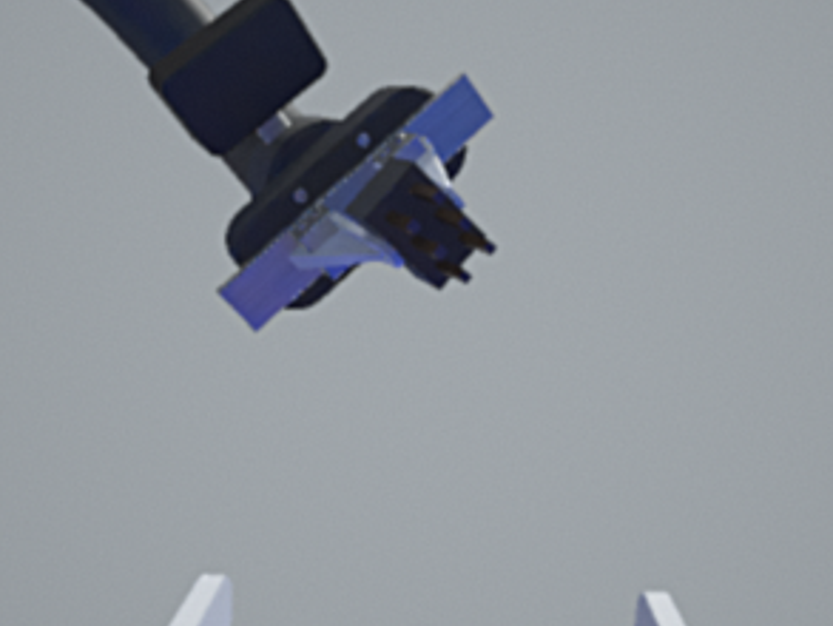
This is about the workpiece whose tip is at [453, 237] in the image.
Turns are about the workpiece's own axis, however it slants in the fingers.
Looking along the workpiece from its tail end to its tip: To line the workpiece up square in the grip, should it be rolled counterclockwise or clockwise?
counterclockwise
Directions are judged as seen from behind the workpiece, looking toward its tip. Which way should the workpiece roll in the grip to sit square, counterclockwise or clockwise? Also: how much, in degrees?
counterclockwise, 7 degrees
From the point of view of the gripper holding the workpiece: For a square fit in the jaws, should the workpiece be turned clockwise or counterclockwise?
counterclockwise
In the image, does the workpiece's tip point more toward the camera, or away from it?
toward
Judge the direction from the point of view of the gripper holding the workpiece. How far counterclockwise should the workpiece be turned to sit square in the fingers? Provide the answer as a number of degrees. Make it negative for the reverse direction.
7
